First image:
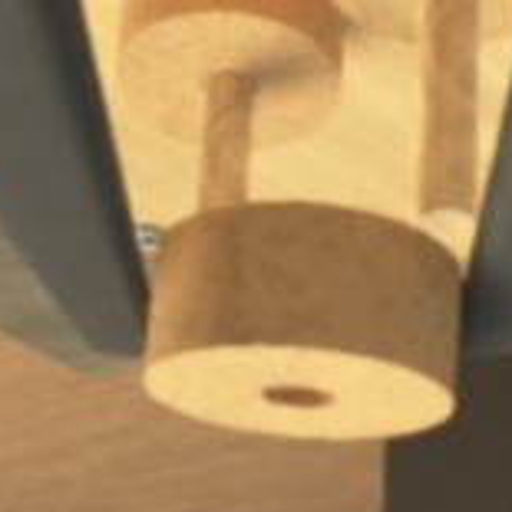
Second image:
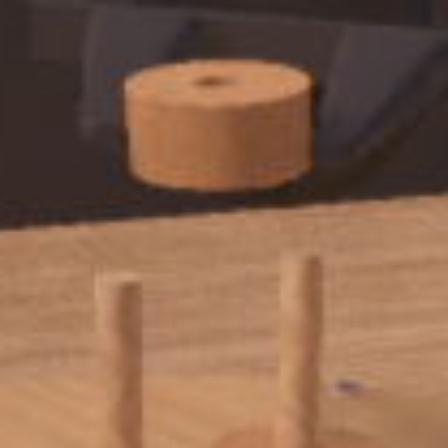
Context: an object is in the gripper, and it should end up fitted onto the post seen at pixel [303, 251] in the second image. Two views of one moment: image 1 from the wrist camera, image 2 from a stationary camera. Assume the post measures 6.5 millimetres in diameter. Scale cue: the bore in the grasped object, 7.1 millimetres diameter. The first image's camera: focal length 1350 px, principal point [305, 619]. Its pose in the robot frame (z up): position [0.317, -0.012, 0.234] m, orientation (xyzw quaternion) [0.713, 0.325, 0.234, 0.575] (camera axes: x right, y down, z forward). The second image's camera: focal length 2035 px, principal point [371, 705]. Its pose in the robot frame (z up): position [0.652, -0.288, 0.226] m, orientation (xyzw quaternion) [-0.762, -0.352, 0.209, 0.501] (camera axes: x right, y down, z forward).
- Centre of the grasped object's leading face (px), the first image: [309, 264]
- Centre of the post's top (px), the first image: [445, 227]
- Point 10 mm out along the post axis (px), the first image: [443, 317]
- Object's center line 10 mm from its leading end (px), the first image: [300, 369]
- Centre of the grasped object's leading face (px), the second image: [221, 165]
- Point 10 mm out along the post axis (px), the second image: [304, 184]
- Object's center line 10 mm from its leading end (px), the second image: [218, 100]
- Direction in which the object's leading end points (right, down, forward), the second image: [0.01, 0.86, 0.51]
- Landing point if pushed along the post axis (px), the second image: [221, 233]
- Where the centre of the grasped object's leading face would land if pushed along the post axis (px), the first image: [314, 161]
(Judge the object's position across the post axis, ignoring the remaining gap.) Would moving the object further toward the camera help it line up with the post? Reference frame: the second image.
Yes
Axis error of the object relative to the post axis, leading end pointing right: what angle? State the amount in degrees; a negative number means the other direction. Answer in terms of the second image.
3
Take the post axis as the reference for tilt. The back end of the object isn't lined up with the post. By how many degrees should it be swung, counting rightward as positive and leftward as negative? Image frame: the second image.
+3°
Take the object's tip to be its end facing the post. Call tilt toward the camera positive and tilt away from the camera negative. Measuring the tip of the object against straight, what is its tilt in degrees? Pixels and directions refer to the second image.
-6°
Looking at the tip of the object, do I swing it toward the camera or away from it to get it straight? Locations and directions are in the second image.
Toward
